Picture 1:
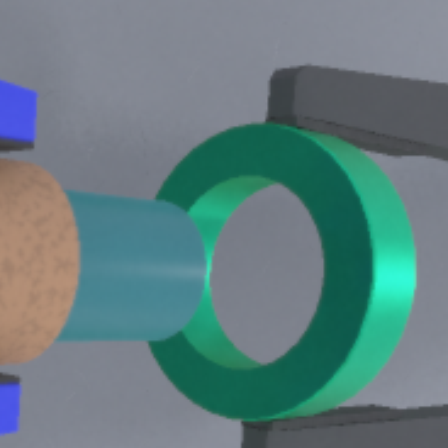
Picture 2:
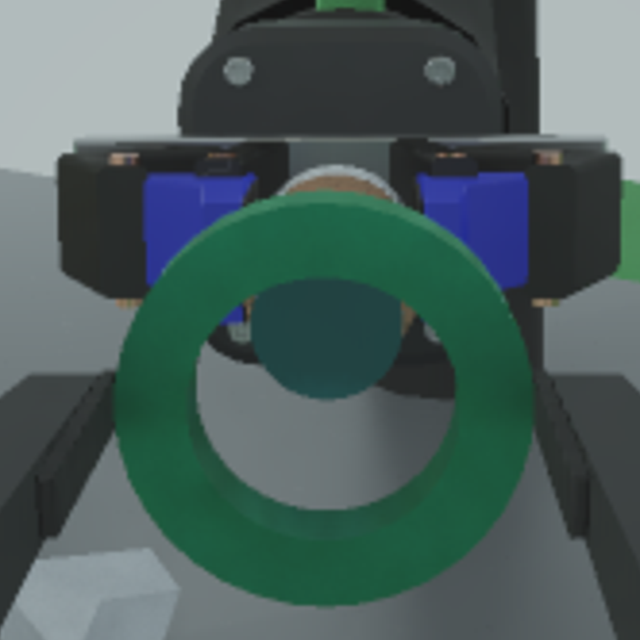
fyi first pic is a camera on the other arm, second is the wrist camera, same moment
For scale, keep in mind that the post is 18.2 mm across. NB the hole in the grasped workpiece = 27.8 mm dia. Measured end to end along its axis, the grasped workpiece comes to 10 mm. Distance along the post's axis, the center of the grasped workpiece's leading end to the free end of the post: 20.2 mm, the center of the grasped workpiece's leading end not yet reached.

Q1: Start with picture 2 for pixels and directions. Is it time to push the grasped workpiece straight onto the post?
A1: Yes. It's lined up and straight, so push it straight on.

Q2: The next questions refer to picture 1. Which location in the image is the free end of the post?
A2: (152, 271)

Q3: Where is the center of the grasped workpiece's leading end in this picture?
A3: (239, 273)

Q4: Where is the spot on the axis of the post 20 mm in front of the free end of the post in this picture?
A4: (250, 276)

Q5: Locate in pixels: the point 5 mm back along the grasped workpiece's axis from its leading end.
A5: (261, 274)

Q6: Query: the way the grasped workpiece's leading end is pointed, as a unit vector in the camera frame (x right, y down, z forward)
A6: [-0.80, 0.01, -0.61]

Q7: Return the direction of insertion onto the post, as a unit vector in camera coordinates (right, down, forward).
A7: [-0.79, 0.00, -0.61]

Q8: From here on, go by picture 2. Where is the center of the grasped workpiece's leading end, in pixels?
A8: (325, 387)

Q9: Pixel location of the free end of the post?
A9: (326, 326)

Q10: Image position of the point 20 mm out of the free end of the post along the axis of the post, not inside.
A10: (321, 367)

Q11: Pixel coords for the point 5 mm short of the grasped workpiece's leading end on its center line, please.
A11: (324, 399)

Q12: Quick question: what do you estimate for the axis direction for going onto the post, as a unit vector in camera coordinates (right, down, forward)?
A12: [-0.01, -0.25, 0.97]

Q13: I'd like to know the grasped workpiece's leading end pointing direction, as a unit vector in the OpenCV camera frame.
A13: [-0.01, -0.24, 0.97]

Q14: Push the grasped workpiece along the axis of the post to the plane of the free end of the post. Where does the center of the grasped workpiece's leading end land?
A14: (330, 344)

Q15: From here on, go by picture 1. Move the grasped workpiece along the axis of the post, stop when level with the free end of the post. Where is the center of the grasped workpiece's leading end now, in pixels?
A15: (140, 267)

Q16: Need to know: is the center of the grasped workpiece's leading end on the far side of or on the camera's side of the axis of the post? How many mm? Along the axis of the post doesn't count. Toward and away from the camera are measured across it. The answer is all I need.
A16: Far side, 2.2 mm

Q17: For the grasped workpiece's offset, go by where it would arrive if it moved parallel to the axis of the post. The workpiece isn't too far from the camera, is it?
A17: Yes, it is.
